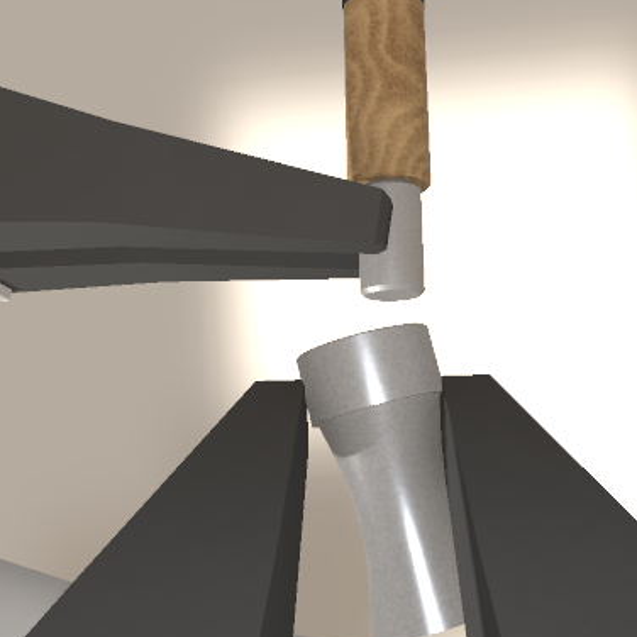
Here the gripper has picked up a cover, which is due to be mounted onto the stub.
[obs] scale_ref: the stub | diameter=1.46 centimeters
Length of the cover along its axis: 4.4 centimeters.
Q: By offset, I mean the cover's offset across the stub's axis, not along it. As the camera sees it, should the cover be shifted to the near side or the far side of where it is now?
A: the far side
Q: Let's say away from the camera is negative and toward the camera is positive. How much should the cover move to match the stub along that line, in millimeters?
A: -63.4 mm
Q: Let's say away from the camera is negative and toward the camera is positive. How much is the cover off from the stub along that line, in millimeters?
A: +63.4 mm
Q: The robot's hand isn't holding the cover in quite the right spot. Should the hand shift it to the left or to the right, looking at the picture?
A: It should shift it to the right.
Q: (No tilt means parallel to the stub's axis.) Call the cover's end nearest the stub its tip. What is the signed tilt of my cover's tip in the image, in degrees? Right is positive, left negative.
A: -13°
